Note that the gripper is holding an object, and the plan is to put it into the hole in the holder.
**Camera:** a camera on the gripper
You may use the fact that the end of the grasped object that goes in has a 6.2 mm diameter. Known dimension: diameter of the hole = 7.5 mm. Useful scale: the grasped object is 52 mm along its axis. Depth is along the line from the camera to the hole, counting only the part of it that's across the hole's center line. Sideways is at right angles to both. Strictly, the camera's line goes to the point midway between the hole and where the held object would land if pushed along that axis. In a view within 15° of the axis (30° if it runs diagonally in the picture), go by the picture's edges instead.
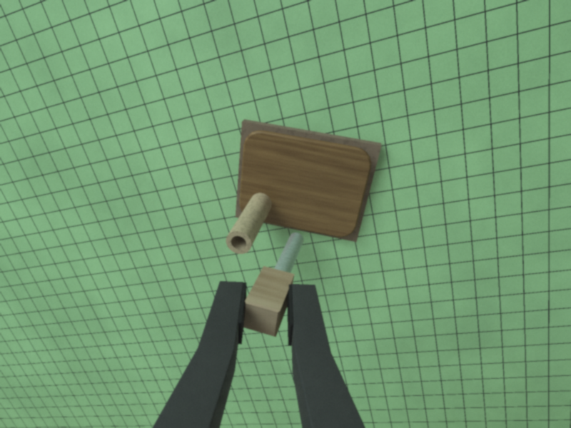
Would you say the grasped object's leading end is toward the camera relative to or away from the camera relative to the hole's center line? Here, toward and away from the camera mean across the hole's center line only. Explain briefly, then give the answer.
Tip at (297, 237), hole at (238, 242)
Gap along the axis ≈ 6.8 mm
Pushed straight in, it lands at (299, 230)
Its miss has a component of 36.2 px toward the camera
Scale that way ≈ 1.84 px/mm
Offset = 36.2 / 1.84 = 19.7 mm
So: toward

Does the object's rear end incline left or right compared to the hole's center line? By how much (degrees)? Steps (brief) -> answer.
Tip at (297, 237)
50 mm back along its center line: (262, 316)
If it were straight, that would be at (272, 318)
The difference has a component of 10.1 px left
At about 3.19 px/mm, that's 10.1 / 3.19 = 3.2 mm
Its rear end leans asin(3.2 / 50) = 4° that way, so its tip points right
So: left, 4°

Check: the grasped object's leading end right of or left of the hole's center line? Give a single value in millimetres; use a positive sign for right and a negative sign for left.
+23.0

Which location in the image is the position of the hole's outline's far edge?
(236, 248)

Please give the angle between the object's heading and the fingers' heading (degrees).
15°

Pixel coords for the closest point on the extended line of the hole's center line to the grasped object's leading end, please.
(234, 250)
